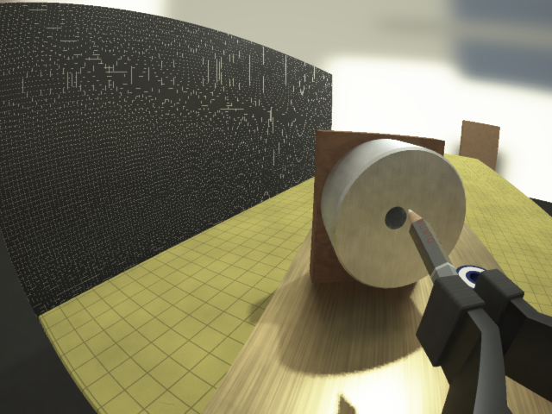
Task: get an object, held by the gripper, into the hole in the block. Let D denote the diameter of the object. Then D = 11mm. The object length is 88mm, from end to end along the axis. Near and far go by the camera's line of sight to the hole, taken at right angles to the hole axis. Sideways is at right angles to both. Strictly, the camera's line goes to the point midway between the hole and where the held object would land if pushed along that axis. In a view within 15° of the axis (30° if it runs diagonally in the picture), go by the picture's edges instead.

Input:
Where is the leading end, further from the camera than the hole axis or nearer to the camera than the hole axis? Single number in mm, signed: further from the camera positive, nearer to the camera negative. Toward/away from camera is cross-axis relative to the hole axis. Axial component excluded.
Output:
-11.7
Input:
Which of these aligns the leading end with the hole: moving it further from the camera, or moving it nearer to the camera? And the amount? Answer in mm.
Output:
11.7 mm further
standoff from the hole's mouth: 23.0 mm
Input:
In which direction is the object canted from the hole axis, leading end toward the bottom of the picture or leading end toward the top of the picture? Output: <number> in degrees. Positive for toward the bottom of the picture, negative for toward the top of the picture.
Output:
-14
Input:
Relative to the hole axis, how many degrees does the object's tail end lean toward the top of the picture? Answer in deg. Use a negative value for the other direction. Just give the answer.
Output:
-14
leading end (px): (409, 210)
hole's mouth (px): (395, 218)
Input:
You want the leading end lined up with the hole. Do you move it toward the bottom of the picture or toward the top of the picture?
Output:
down
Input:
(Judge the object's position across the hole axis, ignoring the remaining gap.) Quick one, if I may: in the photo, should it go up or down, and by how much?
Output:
Down, 8.3 mm
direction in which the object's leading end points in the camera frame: [0.02, -0.59, 0.81]
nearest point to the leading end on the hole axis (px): (412, 234)
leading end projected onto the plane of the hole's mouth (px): (392, 196)
